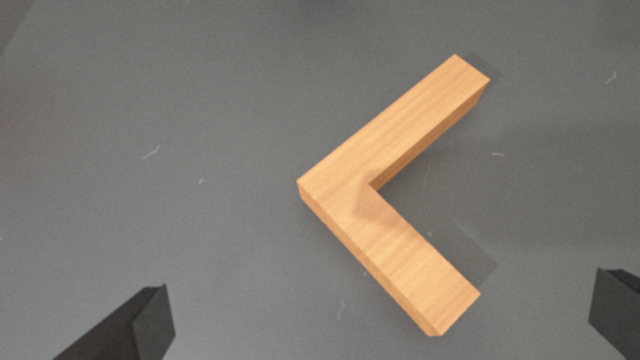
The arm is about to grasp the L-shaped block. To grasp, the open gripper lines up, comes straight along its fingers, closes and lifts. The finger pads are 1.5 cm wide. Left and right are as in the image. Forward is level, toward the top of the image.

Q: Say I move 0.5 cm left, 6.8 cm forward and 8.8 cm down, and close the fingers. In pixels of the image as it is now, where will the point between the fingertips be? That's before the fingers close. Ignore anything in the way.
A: (345, 185)

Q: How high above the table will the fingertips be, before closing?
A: 1.4 cm

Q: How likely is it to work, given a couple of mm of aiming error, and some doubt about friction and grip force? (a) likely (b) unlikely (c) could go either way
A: a
